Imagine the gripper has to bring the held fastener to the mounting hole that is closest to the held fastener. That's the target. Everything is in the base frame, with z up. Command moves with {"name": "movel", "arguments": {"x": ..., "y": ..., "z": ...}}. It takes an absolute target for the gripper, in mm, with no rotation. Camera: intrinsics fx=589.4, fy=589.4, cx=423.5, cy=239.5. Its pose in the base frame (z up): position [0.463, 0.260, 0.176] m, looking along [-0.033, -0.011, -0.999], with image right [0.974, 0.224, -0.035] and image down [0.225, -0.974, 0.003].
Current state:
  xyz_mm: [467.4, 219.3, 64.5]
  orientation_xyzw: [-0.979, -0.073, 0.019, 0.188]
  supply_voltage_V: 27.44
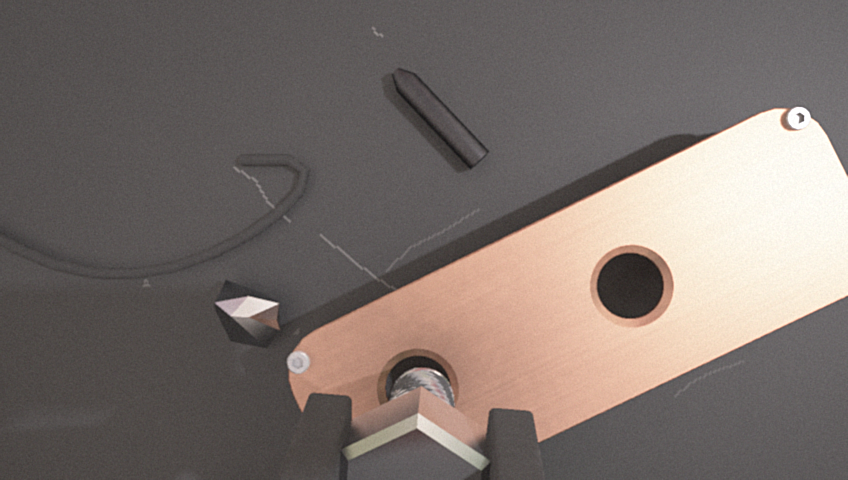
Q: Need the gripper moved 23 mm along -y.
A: {"name": "movel", "arguments": {"x": 467.4, "y": 196.3, "z": 64.5}}
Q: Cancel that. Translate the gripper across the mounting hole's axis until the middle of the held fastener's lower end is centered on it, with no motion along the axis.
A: {"name": "movel", "arguments": {"x": 465.9, "y": 219.6, "z": 64.5}}
